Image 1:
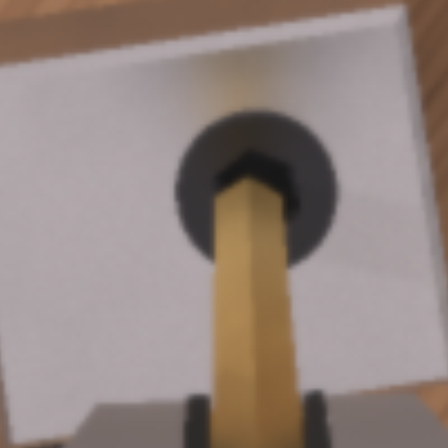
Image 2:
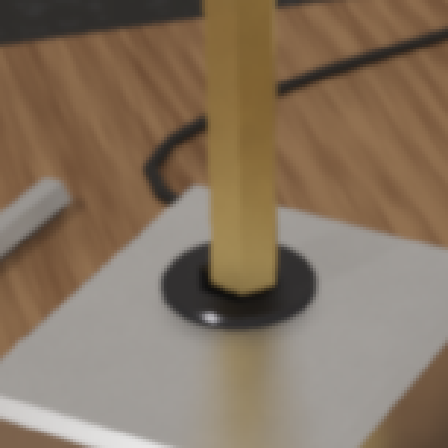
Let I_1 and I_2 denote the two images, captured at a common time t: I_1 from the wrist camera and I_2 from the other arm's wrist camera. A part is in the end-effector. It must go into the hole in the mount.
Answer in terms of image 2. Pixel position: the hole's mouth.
(238, 277)
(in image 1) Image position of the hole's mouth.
(256, 195)
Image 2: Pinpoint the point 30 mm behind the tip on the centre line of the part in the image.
(240, 47)
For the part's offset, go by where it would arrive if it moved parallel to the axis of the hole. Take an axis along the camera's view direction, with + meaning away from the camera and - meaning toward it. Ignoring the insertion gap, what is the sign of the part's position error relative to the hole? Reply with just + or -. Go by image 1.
+
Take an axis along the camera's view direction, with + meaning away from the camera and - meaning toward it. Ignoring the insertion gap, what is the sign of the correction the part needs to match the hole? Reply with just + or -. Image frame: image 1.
-
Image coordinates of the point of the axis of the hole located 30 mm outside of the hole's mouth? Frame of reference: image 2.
(233, 48)
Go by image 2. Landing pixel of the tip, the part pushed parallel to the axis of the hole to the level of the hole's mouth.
(245, 284)
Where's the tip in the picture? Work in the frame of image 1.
(248, 213)
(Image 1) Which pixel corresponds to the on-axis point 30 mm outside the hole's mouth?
(263, 312)
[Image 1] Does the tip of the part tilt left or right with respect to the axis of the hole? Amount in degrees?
0°
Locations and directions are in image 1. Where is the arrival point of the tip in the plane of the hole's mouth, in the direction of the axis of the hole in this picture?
(248, 210)
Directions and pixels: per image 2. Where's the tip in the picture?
(245, 277)
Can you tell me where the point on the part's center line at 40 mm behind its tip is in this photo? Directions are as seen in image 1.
(255, 390)
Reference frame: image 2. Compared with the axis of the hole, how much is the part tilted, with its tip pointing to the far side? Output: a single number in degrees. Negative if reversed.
0
